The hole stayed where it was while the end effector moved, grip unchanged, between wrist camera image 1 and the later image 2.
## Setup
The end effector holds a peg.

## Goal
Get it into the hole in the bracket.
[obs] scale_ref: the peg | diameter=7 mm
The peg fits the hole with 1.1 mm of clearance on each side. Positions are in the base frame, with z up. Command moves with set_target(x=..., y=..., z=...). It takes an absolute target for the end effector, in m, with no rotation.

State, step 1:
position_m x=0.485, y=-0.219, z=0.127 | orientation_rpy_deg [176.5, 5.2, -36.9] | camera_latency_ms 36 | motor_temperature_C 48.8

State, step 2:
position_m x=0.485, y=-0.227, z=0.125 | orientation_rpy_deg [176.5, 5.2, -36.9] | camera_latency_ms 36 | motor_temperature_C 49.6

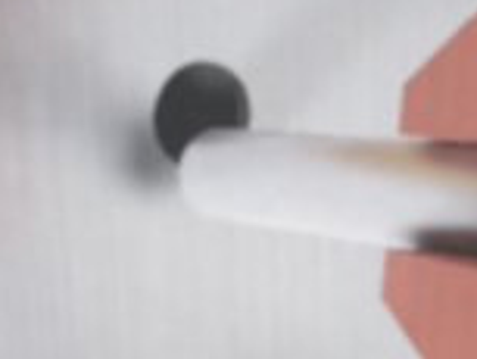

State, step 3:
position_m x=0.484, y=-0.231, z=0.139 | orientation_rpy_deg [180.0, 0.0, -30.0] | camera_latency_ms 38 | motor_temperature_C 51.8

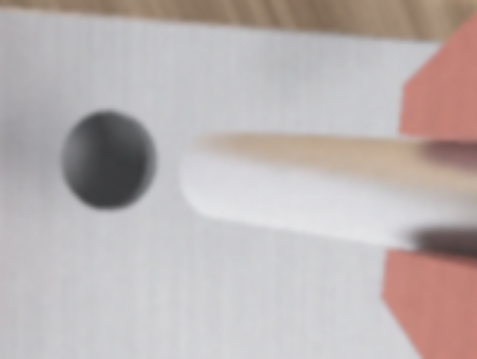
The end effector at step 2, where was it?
x=0.485, y=-0.227, z=0.125

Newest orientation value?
[180.0, 0.0, -30.0]

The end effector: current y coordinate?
-0.231
